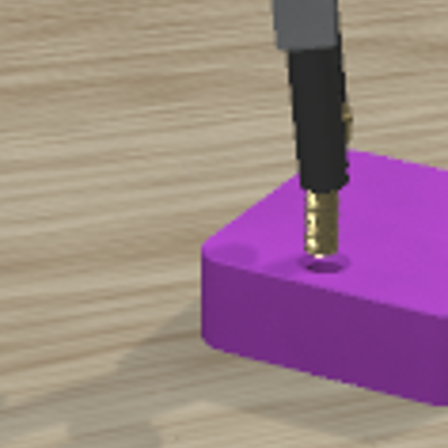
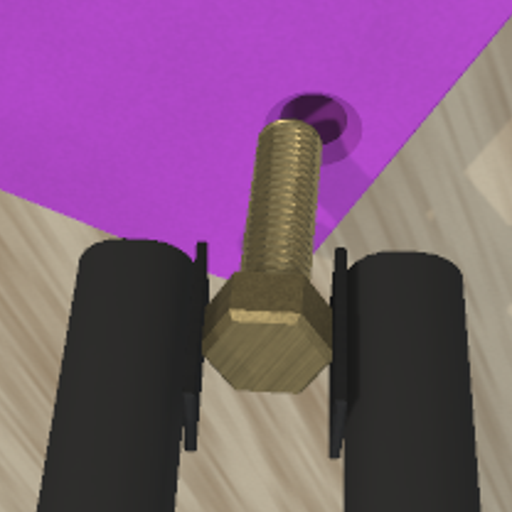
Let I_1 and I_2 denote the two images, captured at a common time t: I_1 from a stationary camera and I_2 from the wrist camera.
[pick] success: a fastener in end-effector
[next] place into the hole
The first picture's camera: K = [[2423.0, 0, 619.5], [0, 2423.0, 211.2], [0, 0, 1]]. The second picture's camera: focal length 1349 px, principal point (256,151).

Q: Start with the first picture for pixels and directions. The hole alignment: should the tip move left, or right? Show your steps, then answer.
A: Tip at (321,250), hole at (324,262)
Gap along the axis ≈ 1.5 mm
Pushed straight in, it lands at (321,256)
Its miss has a component of 3.4 px left
Scale that way ≈ 4.43 px/mm
Offset = 3.4 / 4.43 = 0.8 mm
Answer: right

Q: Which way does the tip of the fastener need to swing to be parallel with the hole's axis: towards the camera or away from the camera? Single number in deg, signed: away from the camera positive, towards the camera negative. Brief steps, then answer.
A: If it were straight, the fastener would be seen about 64° from end-on
It's seen about 67° from end-on
Its rear end leans 67 - 64 = 3° away from the camera, so its tip points towards the camera
Answer: 3

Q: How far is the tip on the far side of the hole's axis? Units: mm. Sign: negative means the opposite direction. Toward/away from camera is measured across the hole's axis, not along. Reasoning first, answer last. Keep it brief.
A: The first picture: tip at (321,250), hole at (324,262)
The second picture: tip at (290,141), hole at (313,129)
Let g be the gap along the axis, d the offset away from the first picture's camera, and s the offset to the right in the first picture
s ≈ -0.8 mm
In the first picture it looks 2.5 mm out along the axis: 0.9 g + 0.44 d = 2.5
In the second picture it looks -2.8 mm across the axis (right is positive): -1.0 d + 0.03 s = -2.8
Solving: g = 1.4 mm, d = 2.8 mm
Answer: 2.8
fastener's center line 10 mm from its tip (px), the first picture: (321,210)
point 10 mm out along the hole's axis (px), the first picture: (325,222)
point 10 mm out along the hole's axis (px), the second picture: (312,184)
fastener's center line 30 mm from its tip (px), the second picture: (269,325)
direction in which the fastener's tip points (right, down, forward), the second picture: [0.09, -0.65, 0.75]
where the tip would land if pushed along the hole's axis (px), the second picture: (290,133)

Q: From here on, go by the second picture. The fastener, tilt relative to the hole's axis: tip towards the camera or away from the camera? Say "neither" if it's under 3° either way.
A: neither
